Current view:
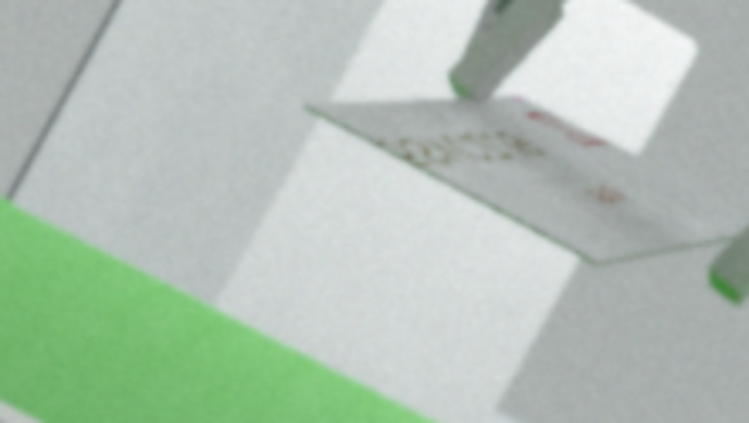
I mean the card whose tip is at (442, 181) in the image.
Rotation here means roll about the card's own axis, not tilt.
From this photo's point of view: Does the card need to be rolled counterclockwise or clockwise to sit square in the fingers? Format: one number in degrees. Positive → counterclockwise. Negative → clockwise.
-10
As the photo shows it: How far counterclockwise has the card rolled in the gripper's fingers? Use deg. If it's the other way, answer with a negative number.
+10
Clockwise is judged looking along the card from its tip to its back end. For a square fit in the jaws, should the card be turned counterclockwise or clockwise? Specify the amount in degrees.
clockwise, 10°
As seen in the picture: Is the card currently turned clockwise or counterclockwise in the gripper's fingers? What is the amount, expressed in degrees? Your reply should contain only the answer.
counterclockwise, 10°
